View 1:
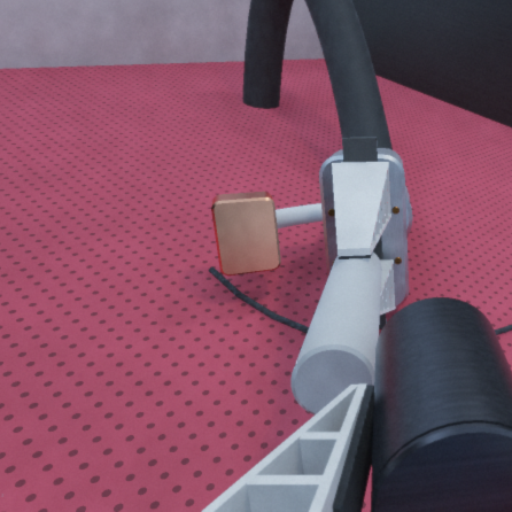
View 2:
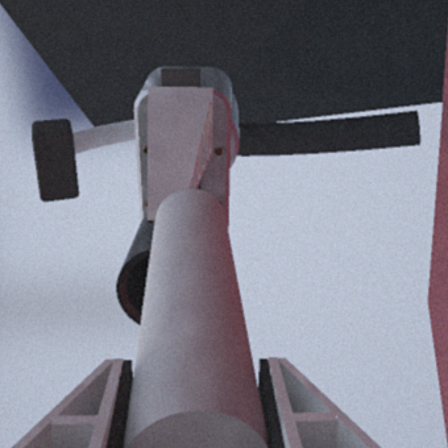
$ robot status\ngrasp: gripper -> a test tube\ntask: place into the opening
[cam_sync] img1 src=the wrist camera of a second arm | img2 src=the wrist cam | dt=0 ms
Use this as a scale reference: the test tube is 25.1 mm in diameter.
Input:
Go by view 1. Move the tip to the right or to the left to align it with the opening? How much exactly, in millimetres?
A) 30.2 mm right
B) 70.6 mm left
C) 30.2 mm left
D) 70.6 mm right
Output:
A
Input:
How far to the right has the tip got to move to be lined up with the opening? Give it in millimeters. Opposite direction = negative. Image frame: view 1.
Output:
30.2
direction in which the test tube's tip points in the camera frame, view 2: [-0.05, -0.29, 0.95]
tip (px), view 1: [333, 384]
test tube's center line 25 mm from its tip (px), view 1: [341, 345]
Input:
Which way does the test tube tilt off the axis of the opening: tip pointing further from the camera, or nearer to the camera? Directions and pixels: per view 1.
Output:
nearer
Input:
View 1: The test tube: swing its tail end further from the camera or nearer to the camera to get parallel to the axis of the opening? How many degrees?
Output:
nearer, 5°
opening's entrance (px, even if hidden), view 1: [437, 352]
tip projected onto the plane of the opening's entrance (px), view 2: [191, 216]
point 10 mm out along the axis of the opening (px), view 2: [159, 304]
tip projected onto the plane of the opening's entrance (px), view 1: [331, 394]
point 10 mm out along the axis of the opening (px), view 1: [433, 334]
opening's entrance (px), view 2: [162, 290]
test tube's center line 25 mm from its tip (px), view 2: [191, 251]
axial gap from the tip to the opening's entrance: 4.8 mm
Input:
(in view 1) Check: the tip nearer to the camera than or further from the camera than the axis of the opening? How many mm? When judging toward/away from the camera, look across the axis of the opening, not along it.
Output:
further, 12.6 mm
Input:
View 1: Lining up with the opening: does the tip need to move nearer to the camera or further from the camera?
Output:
nearer
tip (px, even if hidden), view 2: [190, 221]
